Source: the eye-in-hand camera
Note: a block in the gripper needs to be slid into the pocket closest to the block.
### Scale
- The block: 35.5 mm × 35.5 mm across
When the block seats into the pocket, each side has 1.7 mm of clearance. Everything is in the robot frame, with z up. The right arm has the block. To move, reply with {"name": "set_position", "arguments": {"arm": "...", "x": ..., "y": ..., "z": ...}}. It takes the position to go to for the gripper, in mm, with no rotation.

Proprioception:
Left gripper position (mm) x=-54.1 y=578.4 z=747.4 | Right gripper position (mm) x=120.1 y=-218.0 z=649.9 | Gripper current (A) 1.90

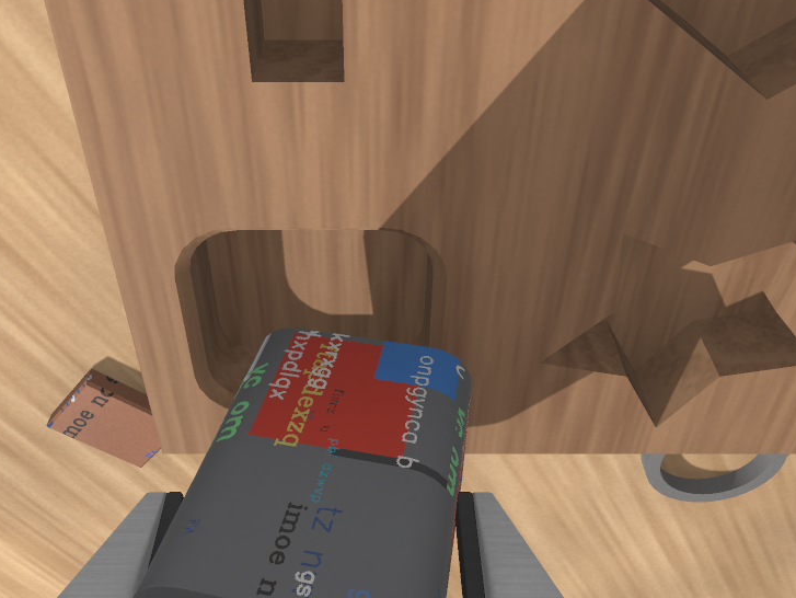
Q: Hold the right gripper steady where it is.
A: {"name": "set_position", "arguments": {"arm": "right", "x": 120.1, "y": -218.0, "z": 649.9}}

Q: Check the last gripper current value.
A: 1.90 A

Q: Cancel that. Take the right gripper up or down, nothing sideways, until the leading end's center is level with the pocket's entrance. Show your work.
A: Now at x=120.1 y=-218.0 z=649.9
Move by x=0.0 y=0.0 z=-5.7
x: 120.1 + 0.0 = 120.1
y: -218.0 + 0.0 = -218.0
z: 649.9 - 5.7 = 644.2
Answer: {"name": "set_position", "arguments": {"arm": "right", "x": 120.1, "y": -218.0, "z": 644.2}}
